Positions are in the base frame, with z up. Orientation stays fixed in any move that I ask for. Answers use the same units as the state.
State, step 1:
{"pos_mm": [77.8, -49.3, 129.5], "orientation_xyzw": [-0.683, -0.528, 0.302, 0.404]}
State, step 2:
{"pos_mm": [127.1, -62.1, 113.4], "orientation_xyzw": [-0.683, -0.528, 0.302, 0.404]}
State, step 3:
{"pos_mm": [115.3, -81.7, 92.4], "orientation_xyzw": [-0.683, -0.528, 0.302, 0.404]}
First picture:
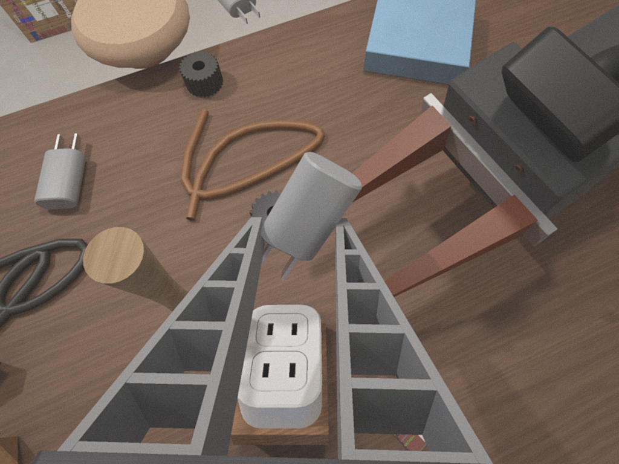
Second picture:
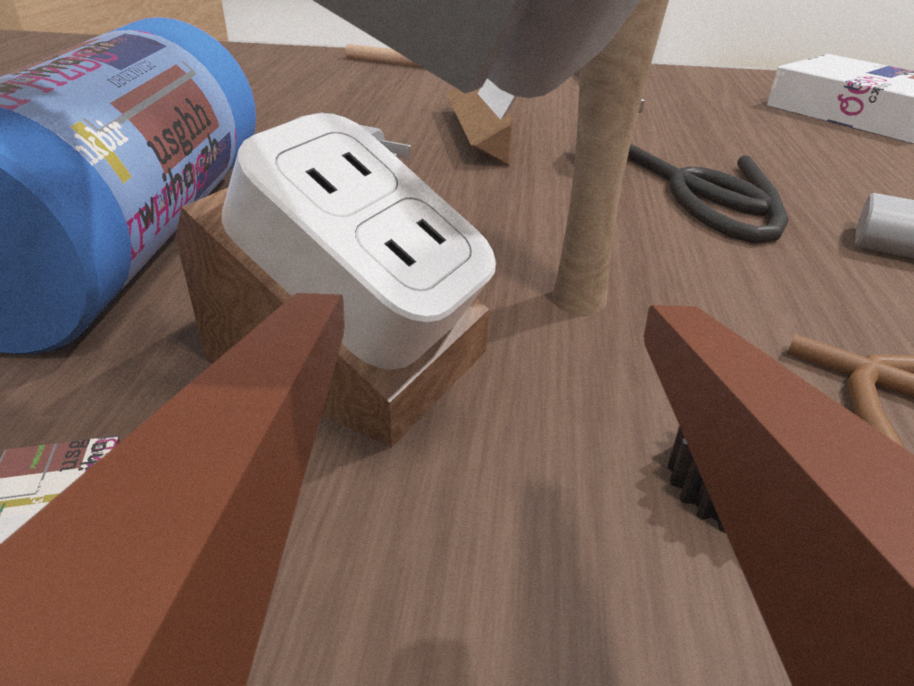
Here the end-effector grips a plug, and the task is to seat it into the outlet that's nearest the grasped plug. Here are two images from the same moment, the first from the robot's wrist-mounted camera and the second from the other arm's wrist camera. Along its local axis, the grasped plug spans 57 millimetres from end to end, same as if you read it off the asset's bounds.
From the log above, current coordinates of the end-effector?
[115.3, -81.7, 92.4]
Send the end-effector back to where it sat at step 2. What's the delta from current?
[11.8, 19.6, 21.0]
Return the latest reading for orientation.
[-0.683, -0.528, 0.302, 0.404]
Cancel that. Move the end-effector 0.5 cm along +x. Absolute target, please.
[120.3, -81.7, 92.4]
